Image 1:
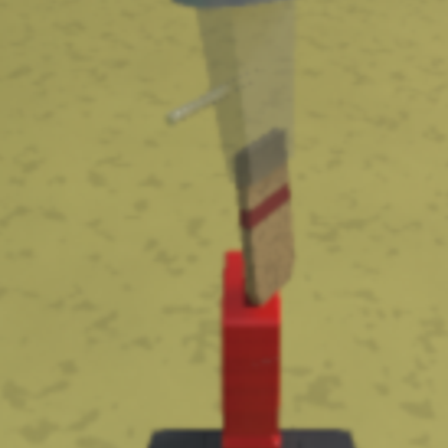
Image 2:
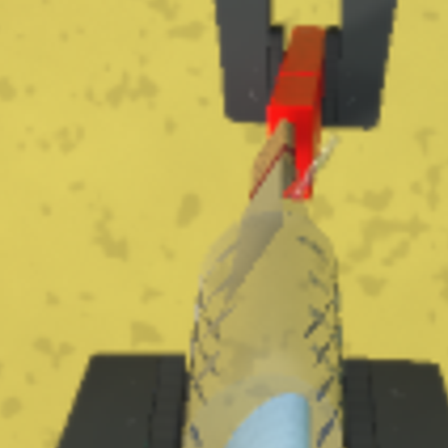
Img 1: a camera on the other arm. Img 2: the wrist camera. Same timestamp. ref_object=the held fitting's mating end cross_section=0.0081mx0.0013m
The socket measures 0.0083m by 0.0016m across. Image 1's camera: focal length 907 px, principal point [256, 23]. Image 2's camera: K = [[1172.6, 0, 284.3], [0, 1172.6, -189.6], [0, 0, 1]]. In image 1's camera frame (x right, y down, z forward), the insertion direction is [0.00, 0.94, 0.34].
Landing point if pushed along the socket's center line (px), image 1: [272, 294]
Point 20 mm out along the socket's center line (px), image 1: [250, 114]
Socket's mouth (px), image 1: [251, 282]

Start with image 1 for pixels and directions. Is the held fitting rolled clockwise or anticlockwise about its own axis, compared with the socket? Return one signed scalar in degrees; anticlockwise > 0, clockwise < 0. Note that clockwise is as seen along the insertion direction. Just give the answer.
-31

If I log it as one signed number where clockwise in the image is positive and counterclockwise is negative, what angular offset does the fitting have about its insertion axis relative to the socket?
31°
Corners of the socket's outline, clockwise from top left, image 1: [244, 260], [258, 260], [258, 307], [243, 307]
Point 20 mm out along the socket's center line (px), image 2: [276, 212]

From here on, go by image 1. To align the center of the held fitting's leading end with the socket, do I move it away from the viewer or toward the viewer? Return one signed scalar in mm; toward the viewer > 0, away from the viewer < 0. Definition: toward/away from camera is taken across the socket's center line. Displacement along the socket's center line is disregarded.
-2
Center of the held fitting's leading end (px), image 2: [272, 138]
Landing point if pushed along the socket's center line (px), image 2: [273, 137]
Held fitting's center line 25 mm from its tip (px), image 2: [269, 240]
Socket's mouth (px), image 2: [289, 153]

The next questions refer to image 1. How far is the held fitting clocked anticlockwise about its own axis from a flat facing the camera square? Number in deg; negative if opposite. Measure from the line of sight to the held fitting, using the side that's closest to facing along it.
-33
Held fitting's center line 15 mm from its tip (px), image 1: [261, 157]

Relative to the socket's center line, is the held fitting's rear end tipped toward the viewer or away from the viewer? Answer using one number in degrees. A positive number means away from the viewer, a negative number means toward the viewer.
+7

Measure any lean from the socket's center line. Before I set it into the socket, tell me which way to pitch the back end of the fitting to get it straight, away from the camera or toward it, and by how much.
Toward the camera by 7°

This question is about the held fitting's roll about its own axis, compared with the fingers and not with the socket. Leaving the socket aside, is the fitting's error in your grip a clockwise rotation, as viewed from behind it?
Yes

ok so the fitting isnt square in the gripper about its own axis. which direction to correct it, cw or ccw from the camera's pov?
ccw
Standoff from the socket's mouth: 0 mm
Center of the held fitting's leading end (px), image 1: [272, 290]
